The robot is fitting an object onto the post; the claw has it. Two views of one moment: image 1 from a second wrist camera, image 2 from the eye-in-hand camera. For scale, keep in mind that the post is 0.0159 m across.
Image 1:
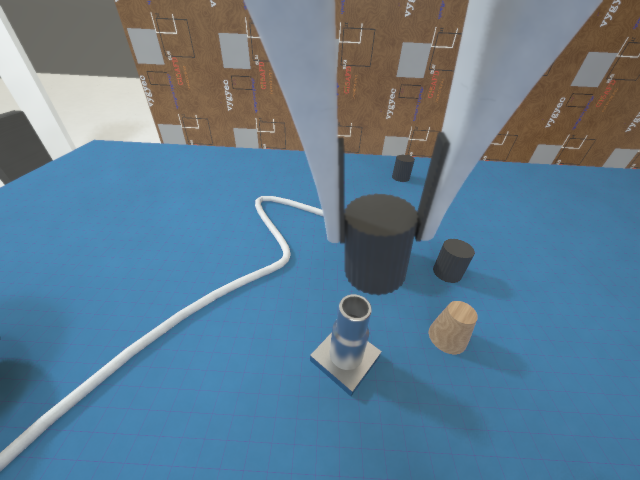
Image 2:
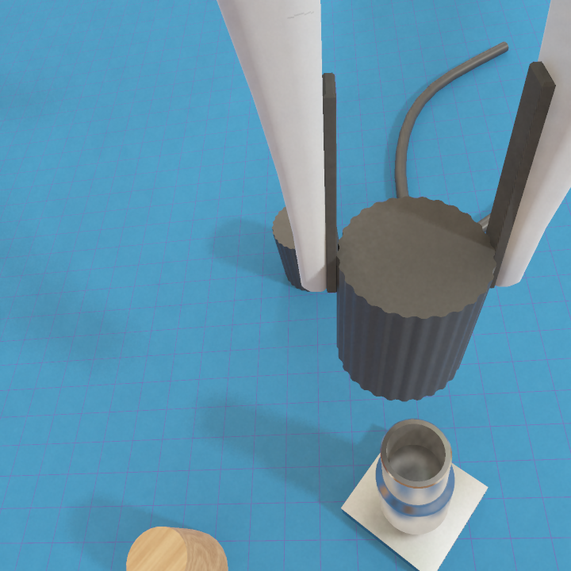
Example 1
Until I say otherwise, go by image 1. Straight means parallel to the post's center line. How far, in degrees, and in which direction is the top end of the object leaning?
5.3° to the left
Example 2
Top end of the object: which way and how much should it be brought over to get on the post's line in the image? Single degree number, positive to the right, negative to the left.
5.3°
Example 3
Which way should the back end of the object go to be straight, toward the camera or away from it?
Away from the camera, by 3.6°.
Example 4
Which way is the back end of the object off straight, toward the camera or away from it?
Toward the camera, by 3.6°.
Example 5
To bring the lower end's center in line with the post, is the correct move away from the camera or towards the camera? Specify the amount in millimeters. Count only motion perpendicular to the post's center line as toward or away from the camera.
8.6 mm away
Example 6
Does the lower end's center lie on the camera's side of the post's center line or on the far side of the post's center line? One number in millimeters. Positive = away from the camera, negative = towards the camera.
-8.6
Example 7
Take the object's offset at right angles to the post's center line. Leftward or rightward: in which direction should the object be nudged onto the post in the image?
Leftward
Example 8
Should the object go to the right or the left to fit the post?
It should go to the left.
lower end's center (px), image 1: (374, 270)
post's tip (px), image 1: (355, 306)
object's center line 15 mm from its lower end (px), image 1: (377, 241)
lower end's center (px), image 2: (398, 344)
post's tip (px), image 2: (415, 451)
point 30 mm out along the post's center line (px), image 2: (417, 402)
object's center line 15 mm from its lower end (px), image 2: (406, 298)
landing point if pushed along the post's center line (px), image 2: (400, 411)
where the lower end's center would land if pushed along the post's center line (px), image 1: (362, 324)
